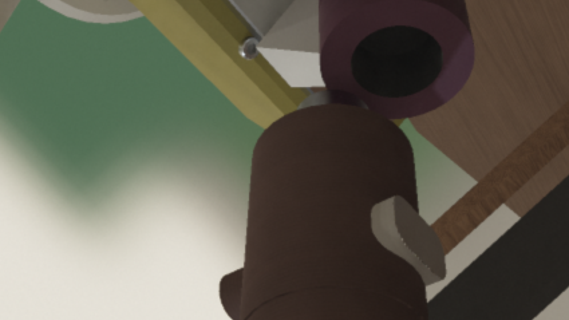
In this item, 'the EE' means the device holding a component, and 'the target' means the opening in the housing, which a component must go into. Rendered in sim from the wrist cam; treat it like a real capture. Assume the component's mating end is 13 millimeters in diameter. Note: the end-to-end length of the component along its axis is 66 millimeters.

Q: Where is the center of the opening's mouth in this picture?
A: [396, 63]
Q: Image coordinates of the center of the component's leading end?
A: [332, 116]
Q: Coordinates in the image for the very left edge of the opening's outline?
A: [350, 66]
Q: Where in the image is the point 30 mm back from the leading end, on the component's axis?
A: [333, 257]
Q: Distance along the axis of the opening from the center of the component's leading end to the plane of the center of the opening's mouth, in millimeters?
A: 0.3 mm
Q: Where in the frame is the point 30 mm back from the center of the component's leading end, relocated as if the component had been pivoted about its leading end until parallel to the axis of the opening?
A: [337, 257]
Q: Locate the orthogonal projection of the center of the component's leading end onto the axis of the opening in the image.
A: [397, 64]
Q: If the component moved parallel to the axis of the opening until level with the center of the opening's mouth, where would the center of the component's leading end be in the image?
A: [332, 115]
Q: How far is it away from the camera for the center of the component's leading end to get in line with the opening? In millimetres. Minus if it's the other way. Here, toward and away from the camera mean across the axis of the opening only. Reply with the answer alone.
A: -10.5
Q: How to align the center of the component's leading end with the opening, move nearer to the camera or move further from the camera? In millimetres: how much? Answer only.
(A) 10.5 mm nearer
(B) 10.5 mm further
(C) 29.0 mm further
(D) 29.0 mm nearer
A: A
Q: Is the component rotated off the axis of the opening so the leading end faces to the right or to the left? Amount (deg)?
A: right, 1°
